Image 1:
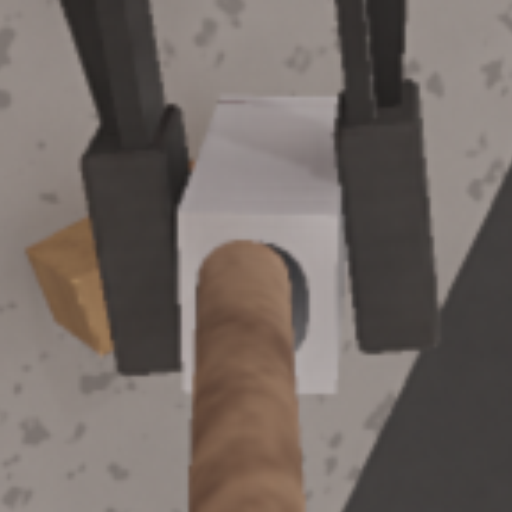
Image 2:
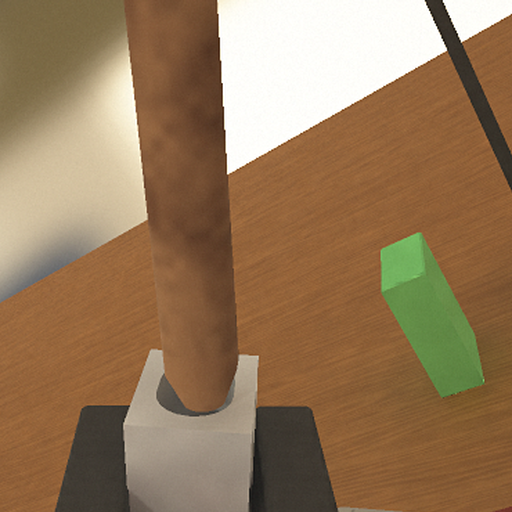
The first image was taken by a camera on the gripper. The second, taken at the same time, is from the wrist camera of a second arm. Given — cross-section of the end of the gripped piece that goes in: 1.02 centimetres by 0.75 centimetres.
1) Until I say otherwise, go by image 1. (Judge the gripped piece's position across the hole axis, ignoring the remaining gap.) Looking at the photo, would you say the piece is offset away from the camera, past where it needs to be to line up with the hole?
No

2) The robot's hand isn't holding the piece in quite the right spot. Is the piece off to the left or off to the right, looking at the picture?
It's off to the left.

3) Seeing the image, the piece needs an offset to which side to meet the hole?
The right

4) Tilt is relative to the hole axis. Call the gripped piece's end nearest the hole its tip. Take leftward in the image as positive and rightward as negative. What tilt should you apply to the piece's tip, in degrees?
-5°

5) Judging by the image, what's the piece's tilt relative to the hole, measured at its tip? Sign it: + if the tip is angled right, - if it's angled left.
-5°

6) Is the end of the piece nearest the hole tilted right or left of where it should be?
left

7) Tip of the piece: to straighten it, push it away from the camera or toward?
Away

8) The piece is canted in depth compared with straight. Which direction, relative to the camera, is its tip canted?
Toward the camera
